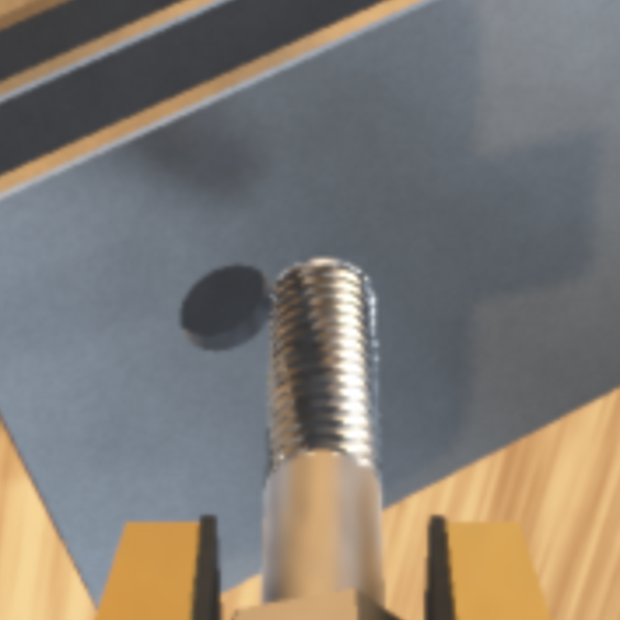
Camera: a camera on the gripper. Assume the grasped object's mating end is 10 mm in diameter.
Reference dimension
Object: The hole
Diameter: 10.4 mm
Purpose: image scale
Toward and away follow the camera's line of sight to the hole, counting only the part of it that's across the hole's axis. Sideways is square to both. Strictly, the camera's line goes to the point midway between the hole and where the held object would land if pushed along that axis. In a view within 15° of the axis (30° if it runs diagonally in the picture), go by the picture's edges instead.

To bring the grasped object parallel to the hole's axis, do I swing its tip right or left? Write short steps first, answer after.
Tip at x=322, y=296
30 mm back along its center line: x=322, y=532
If it were straight, that would be at x=468, y=488
The difference has a component of 143.9 px left
At about 12.32 px/mm, that's 143.9 / 12.32 = 11.7 mm
Its back end leans asin(11.7 / 30) = 23° that way, so its tip points right
Answer: Left

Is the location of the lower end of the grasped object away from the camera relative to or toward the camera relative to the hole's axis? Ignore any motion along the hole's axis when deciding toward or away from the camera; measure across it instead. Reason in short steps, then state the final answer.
Tip at x=322, y=296, hole at x=227, y=308
Gap along the axis ≈ 13.2 mm
Pushed straight in, it lands at x=271, y=228
Its miss has a component of 39.7 px toward the camera
Scale that way ≈ 7.66 px/mm
Offset = 39.7 / 7.66 = 5.2 mm
Answer: Toward
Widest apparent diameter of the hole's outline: 101 px
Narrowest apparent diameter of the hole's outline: 78 px
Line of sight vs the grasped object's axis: 40°
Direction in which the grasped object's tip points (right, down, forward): [0.01, -0.60, 0.80]
